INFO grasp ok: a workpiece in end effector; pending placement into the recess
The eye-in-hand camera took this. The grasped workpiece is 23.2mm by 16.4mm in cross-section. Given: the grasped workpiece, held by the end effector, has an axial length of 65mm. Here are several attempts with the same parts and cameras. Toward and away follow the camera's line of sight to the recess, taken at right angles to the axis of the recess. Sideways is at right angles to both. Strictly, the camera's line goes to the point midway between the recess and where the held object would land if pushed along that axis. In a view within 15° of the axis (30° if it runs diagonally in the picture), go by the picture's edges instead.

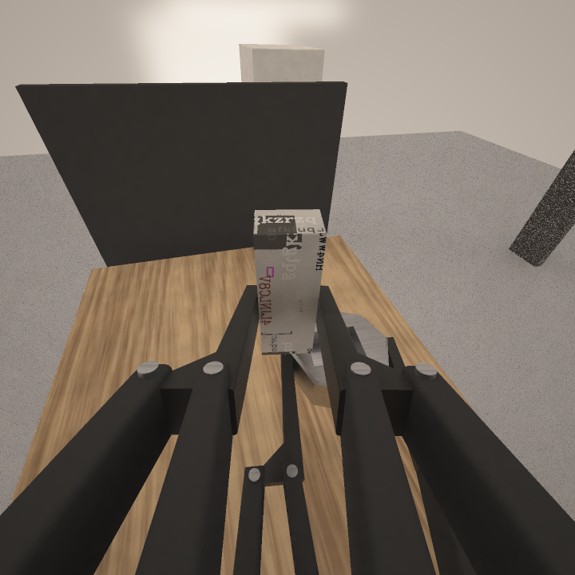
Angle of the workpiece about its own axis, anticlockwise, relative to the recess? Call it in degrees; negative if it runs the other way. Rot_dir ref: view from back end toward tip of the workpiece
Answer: -7
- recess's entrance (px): (335, 344)
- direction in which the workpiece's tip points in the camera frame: [-0.02, 0.74, 0.67]

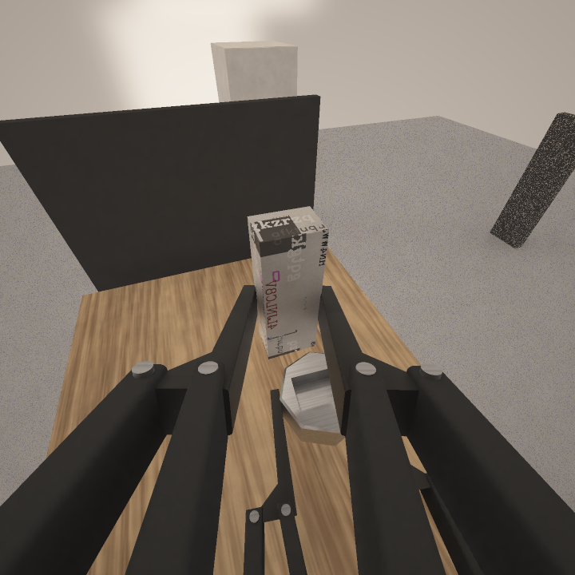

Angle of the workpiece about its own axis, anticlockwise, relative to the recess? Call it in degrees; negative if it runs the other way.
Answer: 5
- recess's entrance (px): (317, 387)
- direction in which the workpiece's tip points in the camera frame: [0.00, 0.72, 0.69]

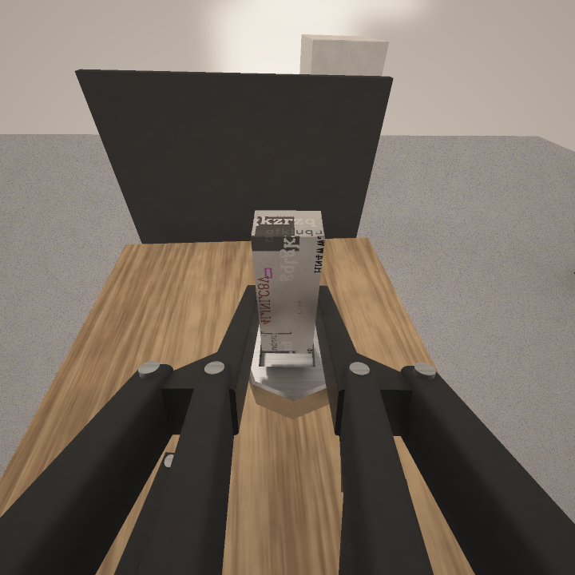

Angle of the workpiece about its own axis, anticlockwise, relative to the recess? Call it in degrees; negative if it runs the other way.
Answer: 0
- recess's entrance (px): (287, 348)
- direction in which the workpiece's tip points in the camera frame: [0.00, 0.72, 0.69]

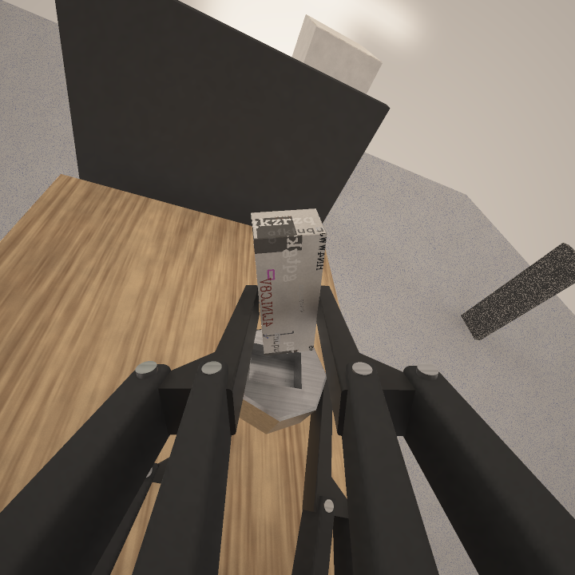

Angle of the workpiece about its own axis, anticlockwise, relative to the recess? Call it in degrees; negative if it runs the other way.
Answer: 8
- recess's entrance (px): (276, 365)
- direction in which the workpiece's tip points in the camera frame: [0.00, 0.72, 0.69]

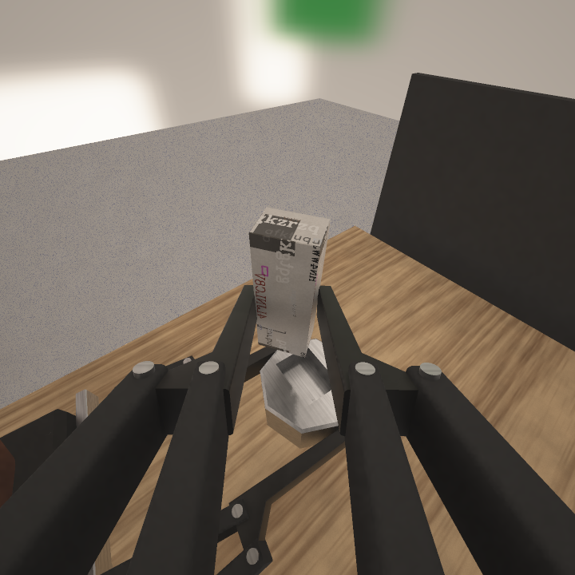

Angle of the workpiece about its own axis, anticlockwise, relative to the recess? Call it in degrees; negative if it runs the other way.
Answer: 39
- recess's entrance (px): (306, 373)
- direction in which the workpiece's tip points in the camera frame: [-0.03, 0.69, 0.72]

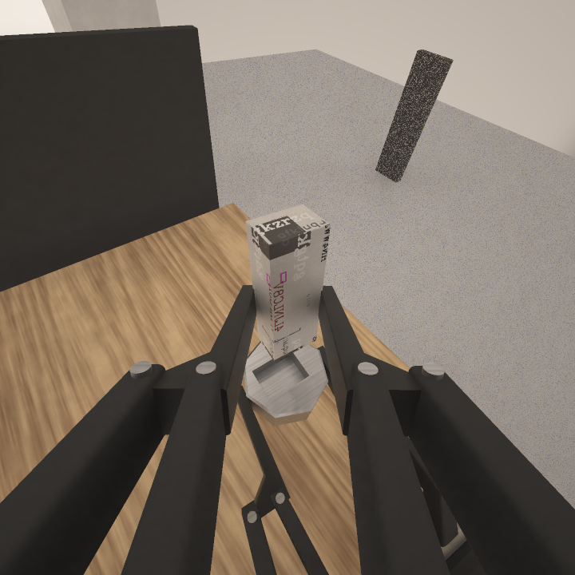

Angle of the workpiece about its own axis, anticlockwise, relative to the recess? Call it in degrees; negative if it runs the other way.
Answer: -3
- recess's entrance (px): (280, 373)
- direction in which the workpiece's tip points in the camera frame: [0.00, 0.72, 0.69]

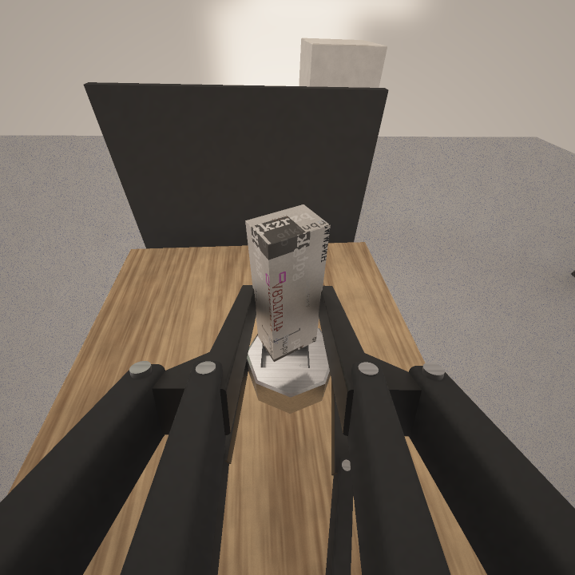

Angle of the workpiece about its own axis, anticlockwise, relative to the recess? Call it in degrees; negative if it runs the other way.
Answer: 30
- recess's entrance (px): (285, 352)
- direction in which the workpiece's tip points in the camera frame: [0.00, 0.72, 0.69]

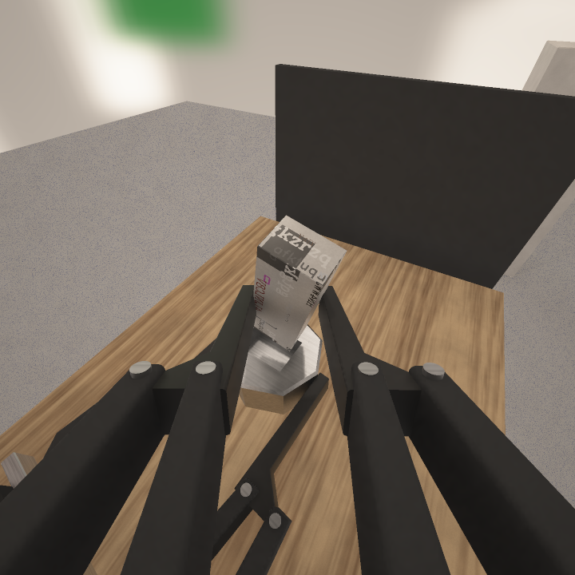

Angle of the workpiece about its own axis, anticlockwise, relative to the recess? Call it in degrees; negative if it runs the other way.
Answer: 3
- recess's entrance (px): (269, 343)
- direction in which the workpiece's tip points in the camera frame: [-0.14, 0.49, 0.86]
